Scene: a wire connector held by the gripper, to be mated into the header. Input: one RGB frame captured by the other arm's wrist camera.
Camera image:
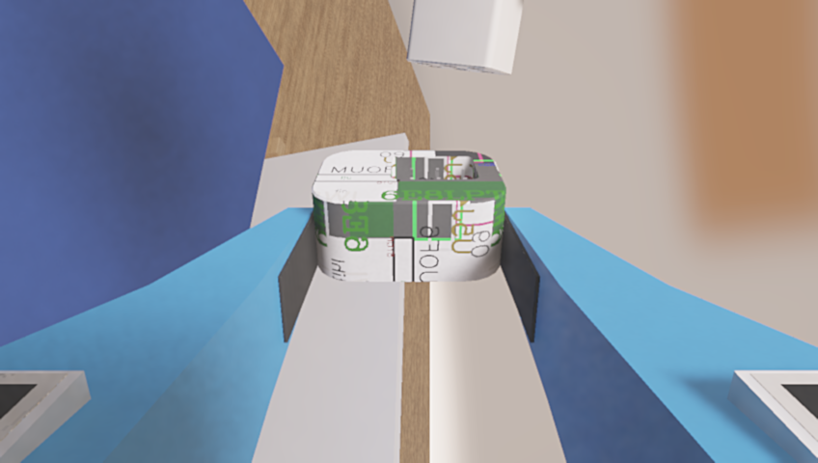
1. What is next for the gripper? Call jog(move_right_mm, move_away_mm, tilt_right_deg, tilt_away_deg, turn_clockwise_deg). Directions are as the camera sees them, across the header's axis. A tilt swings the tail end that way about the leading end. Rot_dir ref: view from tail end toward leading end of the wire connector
jog(-5.0, -0.8, -7, -13, -29)
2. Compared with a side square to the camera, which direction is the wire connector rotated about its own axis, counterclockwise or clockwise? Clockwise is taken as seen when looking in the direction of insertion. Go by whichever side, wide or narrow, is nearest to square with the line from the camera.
Clockwise
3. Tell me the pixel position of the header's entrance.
x=433, y=167
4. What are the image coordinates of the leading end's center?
x=459, y=68
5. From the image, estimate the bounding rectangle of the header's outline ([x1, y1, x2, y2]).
[390, 156, 479, 179]
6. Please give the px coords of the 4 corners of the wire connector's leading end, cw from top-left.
x=403, y=60, x=489, y=68, x=512, y=76, x=434, y=67
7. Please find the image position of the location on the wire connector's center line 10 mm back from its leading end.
x=466, y=17
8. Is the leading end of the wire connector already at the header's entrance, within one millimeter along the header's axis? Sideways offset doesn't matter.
No
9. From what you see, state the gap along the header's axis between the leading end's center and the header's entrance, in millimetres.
21.8 mm
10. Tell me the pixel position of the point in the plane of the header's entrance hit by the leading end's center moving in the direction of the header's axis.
x=455, y=166
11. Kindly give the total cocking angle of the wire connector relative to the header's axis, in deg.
14°
